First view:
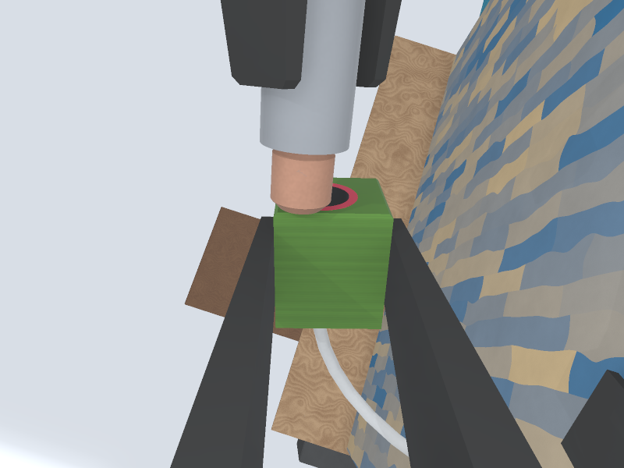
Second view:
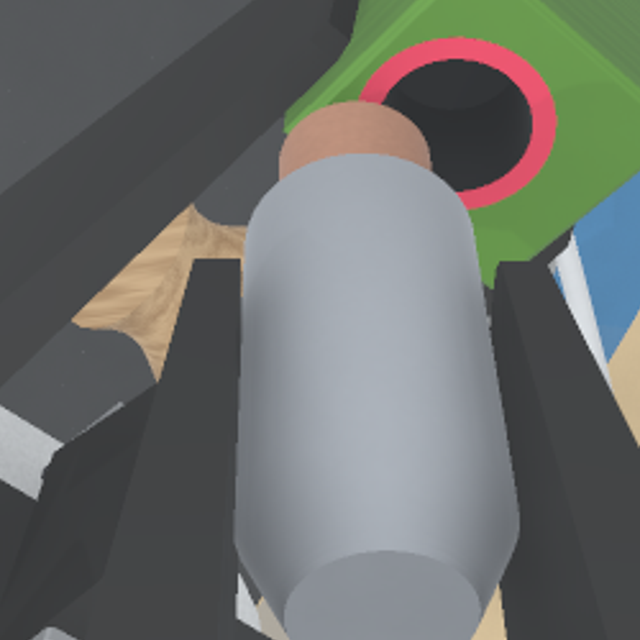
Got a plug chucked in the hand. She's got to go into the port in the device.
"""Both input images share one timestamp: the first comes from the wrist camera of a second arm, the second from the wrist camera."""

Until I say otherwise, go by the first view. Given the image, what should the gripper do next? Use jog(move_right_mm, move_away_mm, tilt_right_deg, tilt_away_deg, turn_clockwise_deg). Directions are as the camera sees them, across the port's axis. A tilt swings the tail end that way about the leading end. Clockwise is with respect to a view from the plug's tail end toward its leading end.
jog(4.6, 7.8, -3, -3, 0)
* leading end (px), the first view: (300, 206)
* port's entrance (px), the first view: (320, 195)
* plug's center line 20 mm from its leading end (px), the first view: (306, 113)
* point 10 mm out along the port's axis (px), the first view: (321, 153)
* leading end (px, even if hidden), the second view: (353, 154)
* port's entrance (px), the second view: (454, 127)
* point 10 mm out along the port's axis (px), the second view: (456, 193)
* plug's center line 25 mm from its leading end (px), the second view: (365, 338)
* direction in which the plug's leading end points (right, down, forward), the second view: [-0.02, -0.63, 0.78]
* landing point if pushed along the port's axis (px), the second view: (354, 151)
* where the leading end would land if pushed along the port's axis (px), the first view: (300, 208)
